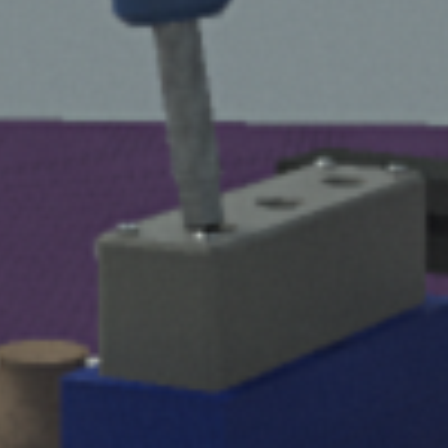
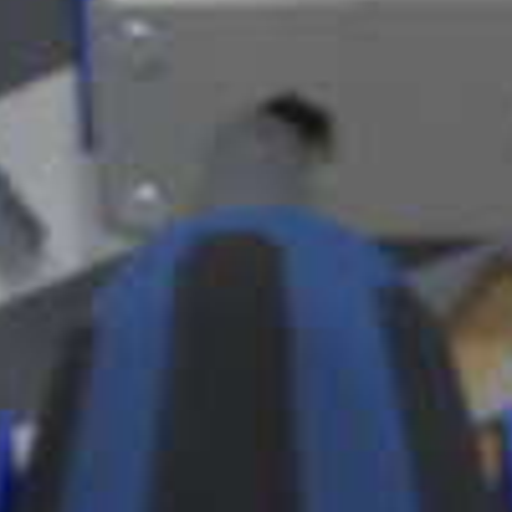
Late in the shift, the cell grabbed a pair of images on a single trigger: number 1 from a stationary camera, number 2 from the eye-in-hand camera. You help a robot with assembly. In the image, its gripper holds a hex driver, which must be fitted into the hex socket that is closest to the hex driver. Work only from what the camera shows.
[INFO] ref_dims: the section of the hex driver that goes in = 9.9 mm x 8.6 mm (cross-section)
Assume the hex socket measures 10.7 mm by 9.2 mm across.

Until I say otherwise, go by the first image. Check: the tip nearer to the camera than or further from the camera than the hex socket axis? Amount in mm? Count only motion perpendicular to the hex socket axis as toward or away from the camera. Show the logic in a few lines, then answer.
The first image: tip at (204, 225), hex socket at (211, 226)
The second image: tip at (254, 150), hex socket at (286, 145)
Let g be the gap along the axis, d the offset away from the first image's camera, and s the offset to the right in the first image
s ≈ -1.4 mm
In the first image it looks 0.2 mm out along the axis: 0.98 g + 0.19 d = 0.2
In the second image it looks -3.3 mm across the axis (right is positive): 0.89 d + 0.45 s = -3.3
Solving: g = 0.8 mm, d = -3.0 mm
=> 3.0 mm nearer
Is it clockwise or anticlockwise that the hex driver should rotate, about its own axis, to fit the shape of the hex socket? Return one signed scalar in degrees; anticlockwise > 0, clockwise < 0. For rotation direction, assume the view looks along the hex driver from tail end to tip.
0
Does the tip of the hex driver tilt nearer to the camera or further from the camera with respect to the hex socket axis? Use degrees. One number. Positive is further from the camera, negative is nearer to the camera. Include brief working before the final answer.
If it were straight, the hex driver would be seen about 79° from end-on
It's seen about 84° from end-on
Its tail end leans 84 - 79 = 5° further from the camera, so its tip points nearer to the camera
=> -5
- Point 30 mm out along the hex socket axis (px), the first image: (210, 85)
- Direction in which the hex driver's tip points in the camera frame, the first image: [0.14, 0.99, -0.05]
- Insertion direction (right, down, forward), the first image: [0.01, 1.00, 0.04]
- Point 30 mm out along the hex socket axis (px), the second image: (294, 319)
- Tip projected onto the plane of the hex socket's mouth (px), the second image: (254, 147)
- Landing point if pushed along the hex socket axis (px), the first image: (204, 229)
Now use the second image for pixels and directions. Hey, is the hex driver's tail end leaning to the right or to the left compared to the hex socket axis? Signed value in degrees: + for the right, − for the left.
0
